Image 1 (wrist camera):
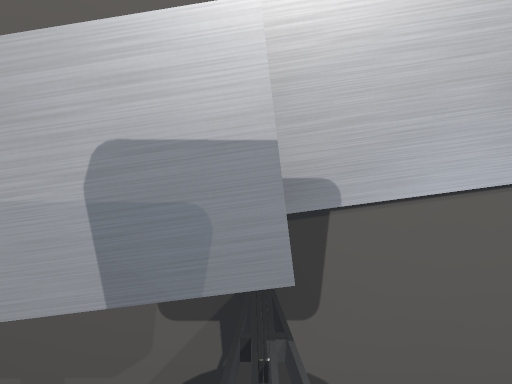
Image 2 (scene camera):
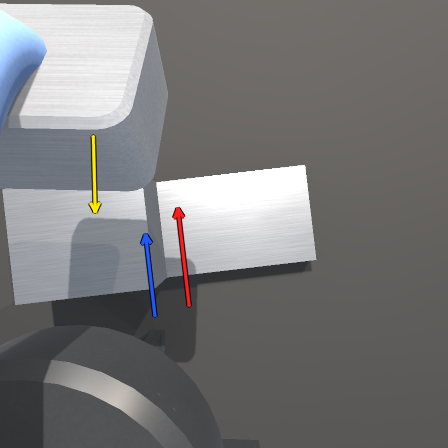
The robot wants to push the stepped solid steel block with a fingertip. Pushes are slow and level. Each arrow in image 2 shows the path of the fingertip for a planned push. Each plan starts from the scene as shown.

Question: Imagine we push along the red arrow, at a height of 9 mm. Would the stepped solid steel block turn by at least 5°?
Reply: Yes

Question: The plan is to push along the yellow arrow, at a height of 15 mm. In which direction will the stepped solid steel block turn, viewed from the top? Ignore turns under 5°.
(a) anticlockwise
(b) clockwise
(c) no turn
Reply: a

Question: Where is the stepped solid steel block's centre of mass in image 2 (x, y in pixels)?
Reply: (137, 232)
